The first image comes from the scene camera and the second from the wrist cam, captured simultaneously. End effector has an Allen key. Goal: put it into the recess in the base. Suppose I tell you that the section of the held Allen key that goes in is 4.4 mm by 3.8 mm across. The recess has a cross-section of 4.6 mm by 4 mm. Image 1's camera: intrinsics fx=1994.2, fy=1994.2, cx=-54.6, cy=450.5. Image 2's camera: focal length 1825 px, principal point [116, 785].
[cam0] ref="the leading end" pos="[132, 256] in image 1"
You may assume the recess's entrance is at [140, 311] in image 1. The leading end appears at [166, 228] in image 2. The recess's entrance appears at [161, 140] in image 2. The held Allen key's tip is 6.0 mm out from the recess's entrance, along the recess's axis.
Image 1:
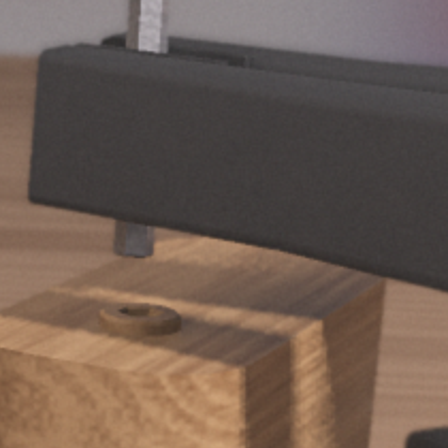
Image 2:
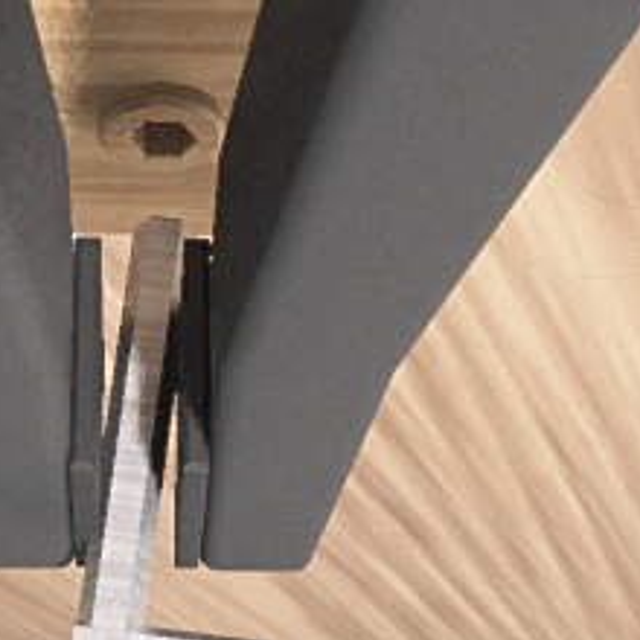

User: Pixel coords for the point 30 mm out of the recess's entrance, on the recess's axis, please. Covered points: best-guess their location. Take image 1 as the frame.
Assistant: [159, 28]
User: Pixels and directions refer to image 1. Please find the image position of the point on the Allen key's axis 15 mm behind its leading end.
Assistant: [142, 113]
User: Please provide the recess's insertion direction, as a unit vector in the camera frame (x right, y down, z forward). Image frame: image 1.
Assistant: [-0.03, 0.95, 0.32]
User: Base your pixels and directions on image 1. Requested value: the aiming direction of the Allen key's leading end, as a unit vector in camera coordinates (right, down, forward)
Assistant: [-0.05, 0.98, 0.19]
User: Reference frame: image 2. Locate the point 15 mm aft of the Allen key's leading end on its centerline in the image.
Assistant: [136, 435]
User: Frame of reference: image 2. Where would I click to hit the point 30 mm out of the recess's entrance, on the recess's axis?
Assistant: [156, 554]
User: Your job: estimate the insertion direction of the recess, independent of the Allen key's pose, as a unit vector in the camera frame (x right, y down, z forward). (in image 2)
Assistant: [0.02, -0.98, 0.22]
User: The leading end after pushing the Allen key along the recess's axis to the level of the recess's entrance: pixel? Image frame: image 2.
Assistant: [167, 149]
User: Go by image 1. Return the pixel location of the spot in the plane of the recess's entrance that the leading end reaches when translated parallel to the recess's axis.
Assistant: [129, 310]
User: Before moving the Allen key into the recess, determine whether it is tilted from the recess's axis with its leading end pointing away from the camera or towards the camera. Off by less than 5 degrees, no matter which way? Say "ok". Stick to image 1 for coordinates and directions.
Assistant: towards
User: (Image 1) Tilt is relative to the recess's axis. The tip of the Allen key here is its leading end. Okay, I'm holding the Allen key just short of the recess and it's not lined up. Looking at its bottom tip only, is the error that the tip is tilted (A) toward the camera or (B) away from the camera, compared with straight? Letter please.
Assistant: A
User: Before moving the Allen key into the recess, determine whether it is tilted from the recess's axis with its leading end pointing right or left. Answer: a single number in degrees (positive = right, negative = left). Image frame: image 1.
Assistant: 0
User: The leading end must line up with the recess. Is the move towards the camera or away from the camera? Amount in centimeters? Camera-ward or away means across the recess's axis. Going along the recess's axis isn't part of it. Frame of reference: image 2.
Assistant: 0.12 cm towards
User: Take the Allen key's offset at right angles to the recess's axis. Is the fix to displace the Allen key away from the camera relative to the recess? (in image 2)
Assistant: No
